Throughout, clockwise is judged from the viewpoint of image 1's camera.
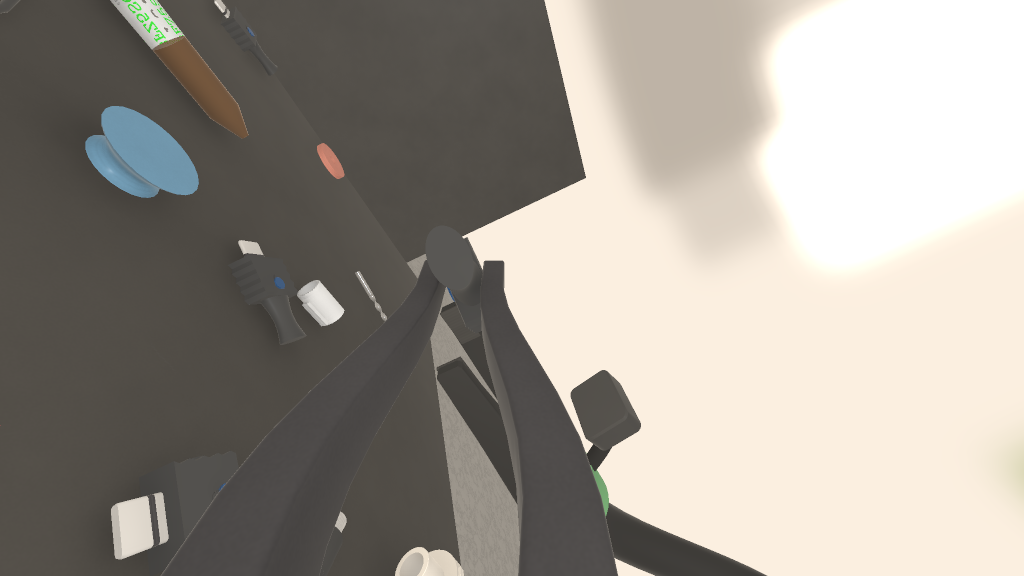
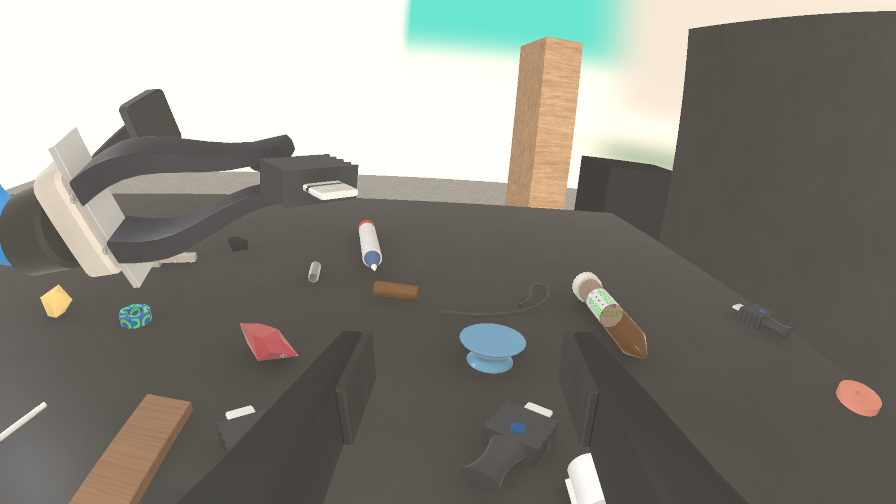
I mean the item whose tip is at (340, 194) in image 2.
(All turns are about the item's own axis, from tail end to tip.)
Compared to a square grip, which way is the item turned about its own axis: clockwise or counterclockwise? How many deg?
24 deg counterclockwise
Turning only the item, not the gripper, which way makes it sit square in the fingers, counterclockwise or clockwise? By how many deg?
24 deg clockwise
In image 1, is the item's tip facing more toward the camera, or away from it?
Away
